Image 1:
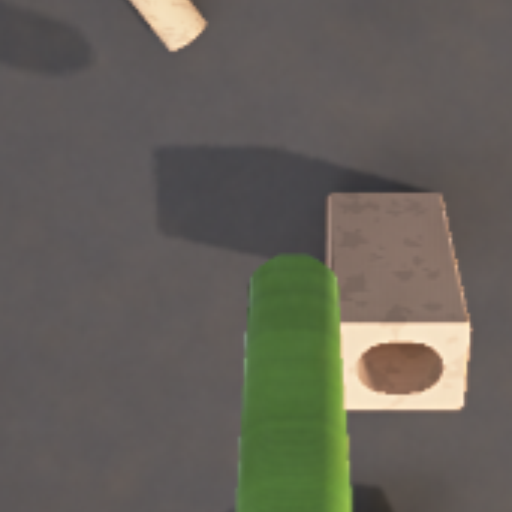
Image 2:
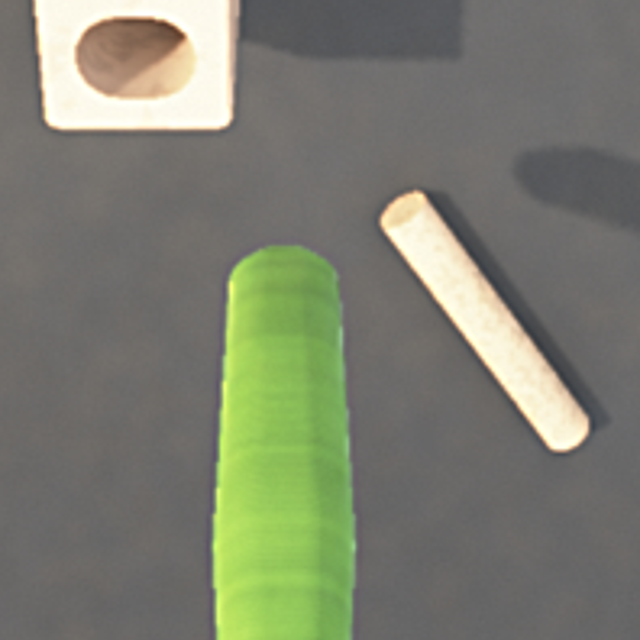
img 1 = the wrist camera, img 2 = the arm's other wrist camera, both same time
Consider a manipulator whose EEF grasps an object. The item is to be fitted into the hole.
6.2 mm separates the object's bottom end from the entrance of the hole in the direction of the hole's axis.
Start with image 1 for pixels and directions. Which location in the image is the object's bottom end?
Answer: (293, 269)
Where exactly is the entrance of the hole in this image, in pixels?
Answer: (399, 368)
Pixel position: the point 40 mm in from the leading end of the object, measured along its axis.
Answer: (293, 488)
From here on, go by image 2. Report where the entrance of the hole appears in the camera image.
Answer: (135, 58)
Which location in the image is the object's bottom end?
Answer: (284, 265)
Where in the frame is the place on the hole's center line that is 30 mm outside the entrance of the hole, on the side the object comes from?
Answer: (103, 204)
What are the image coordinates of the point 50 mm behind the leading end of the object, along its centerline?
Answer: (284, 619)
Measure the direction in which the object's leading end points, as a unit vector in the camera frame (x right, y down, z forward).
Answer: [0.00, -0.47, 0.88]
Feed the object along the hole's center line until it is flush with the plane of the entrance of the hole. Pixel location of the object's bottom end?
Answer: (284, 235)
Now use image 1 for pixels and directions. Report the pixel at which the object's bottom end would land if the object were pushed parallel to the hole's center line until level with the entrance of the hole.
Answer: (293, 244)
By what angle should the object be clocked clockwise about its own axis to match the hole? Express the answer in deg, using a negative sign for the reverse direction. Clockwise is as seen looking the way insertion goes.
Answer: 0
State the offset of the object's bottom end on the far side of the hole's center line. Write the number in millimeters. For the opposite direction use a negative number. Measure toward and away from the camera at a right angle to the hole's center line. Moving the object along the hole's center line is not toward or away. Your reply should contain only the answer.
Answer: -23
